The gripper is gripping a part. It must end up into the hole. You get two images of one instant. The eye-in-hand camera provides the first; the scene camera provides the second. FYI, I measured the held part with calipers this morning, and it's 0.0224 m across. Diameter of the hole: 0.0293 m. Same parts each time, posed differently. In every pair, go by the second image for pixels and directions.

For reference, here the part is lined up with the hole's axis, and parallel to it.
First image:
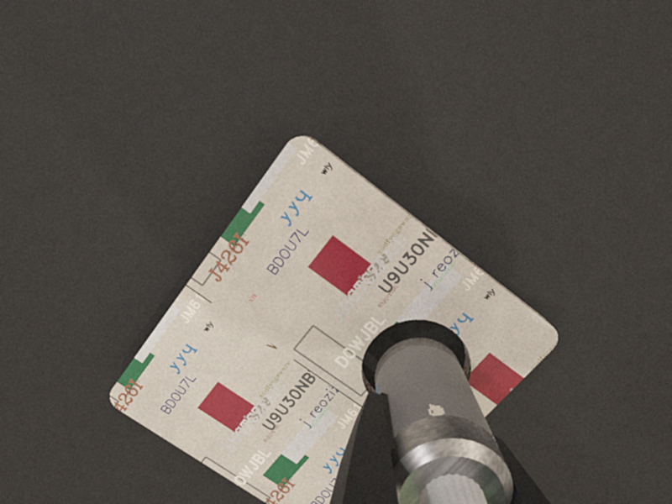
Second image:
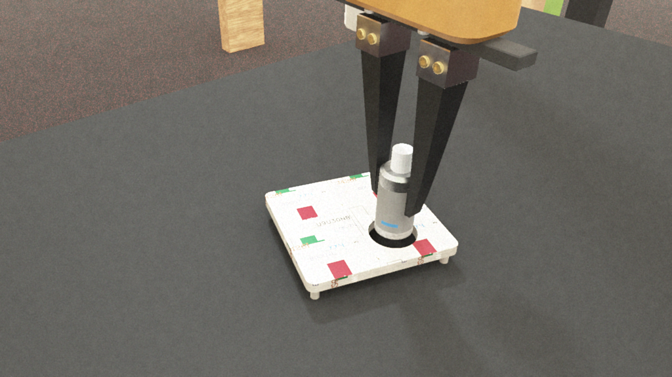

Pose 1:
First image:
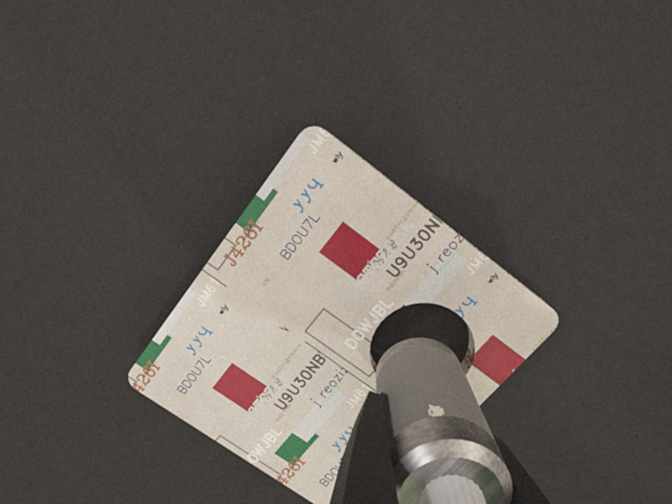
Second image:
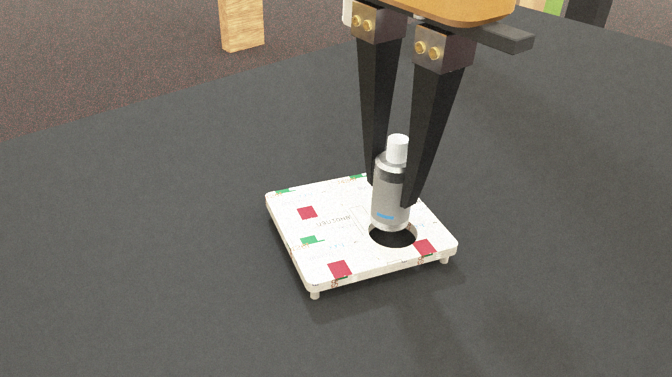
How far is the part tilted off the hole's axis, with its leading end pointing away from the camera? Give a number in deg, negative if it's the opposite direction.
0

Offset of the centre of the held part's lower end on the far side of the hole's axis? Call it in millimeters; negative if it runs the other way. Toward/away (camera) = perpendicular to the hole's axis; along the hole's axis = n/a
-1

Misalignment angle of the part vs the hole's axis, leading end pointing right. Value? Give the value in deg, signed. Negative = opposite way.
0

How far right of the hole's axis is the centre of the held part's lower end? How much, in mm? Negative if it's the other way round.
-3
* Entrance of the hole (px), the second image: (392, 231)

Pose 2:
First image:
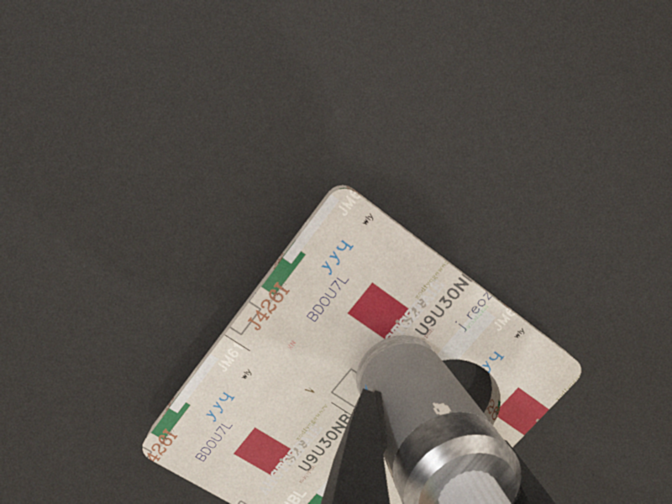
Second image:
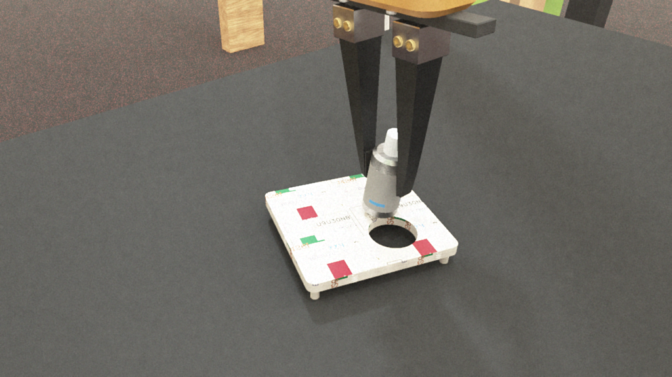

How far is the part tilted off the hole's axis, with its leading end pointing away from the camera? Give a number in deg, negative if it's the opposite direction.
+3

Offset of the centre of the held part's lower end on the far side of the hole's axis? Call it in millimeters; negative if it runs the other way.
+18

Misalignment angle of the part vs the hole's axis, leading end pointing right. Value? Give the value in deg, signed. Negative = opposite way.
-6

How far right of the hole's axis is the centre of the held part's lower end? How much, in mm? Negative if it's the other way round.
-10
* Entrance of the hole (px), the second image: (392, 231)

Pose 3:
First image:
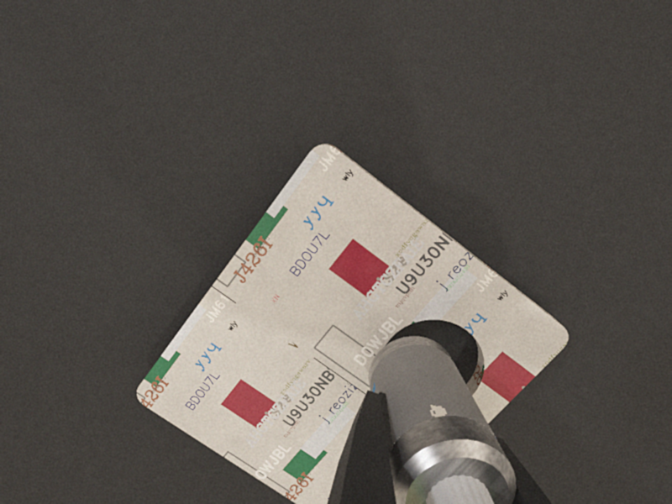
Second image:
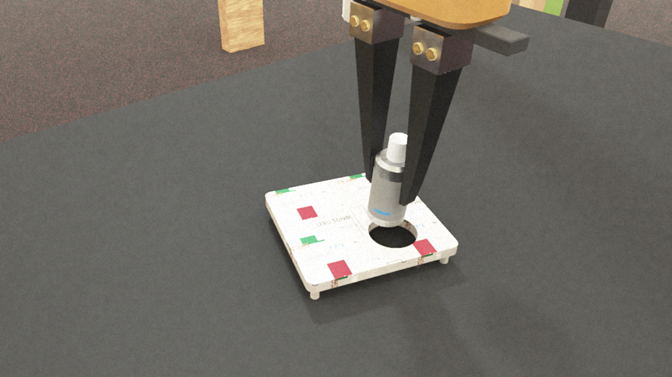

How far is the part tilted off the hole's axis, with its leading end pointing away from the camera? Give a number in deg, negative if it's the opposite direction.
+3

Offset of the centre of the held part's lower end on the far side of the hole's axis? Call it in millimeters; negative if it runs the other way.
+5

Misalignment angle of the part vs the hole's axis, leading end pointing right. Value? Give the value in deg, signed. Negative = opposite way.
-3

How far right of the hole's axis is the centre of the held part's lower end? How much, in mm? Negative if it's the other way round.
-6
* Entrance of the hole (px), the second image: (392, 231)

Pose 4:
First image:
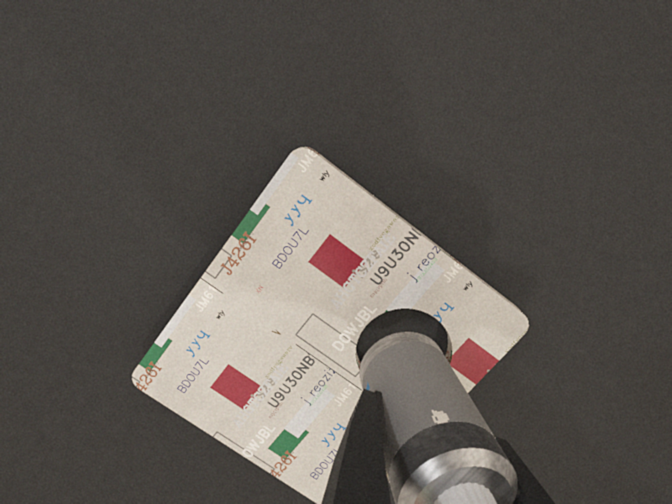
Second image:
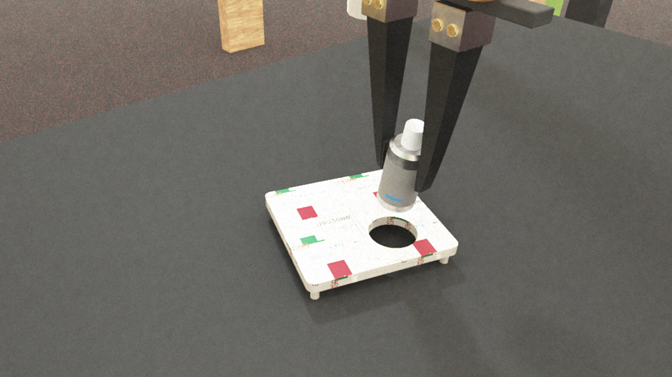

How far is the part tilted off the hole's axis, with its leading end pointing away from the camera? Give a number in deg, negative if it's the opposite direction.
+8

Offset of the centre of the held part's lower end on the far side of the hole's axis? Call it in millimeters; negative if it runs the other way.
+7

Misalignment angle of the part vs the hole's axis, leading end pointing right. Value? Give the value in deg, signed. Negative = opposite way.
-6

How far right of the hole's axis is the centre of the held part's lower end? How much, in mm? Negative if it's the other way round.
-1
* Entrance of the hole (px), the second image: (392, 231)
